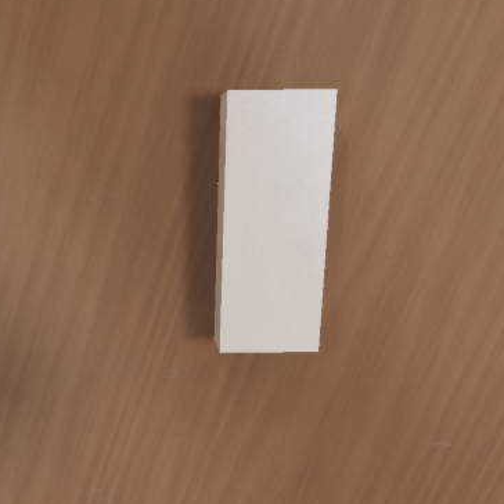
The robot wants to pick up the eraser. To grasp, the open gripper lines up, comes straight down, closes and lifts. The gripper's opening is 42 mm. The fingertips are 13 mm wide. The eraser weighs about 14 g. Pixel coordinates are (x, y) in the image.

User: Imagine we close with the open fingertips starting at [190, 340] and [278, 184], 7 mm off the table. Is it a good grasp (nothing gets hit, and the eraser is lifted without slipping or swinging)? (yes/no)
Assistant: no
